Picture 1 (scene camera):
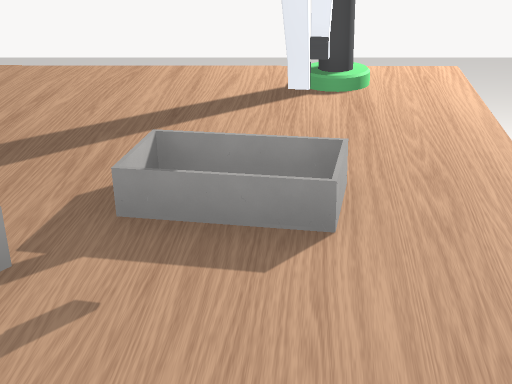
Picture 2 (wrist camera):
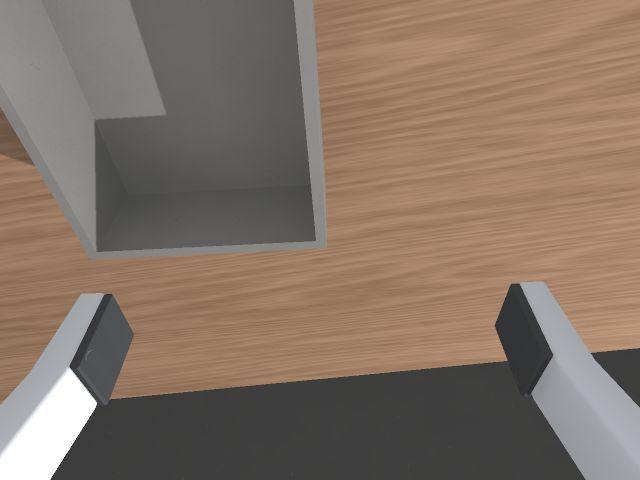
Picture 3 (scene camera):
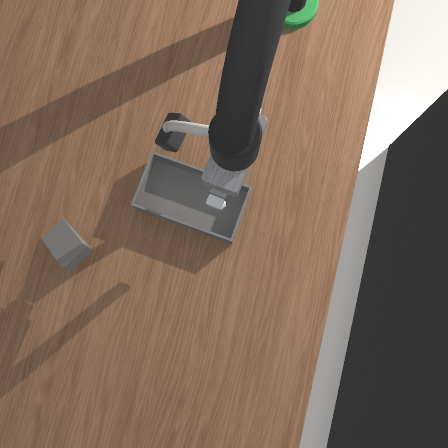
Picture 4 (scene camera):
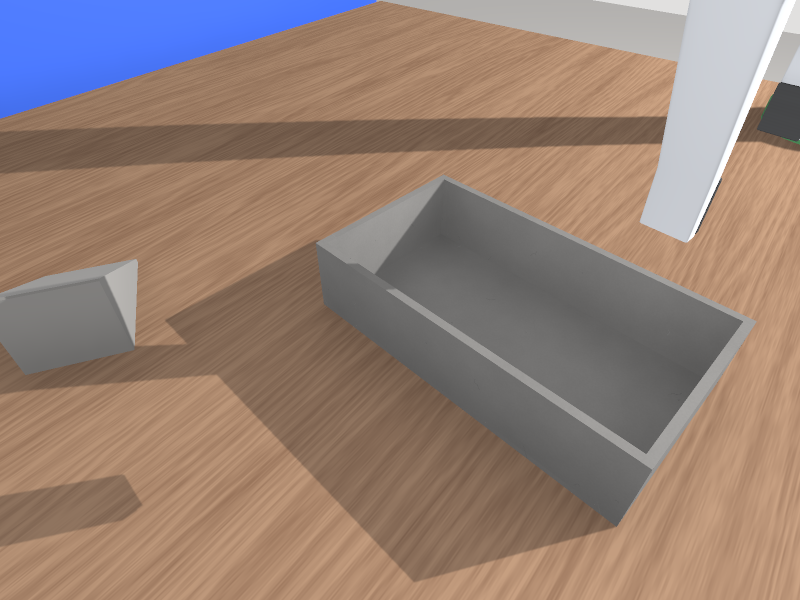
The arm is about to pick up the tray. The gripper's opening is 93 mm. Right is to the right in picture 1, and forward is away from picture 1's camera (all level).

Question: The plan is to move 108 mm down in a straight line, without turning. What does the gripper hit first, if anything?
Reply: The tray
